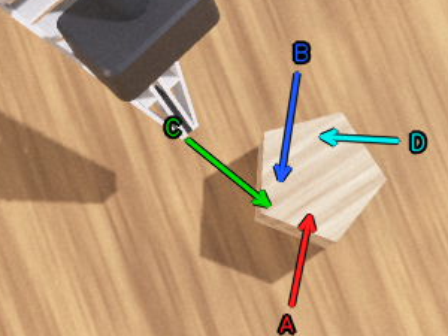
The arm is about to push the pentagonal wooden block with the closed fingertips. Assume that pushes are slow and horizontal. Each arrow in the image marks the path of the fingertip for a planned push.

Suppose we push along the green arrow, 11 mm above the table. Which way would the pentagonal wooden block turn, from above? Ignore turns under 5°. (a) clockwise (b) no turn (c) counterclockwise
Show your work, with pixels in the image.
The push goes from [188, 140] to [267, 204].
In the image, it goes mostly right.
The center of mass is at [313, 180]. Projected to the push's height, it's at [310, 183].
The push's line passes below the center of mass.
Pushing right, below the center of mass, turns it counterclockwise.
Answer: c
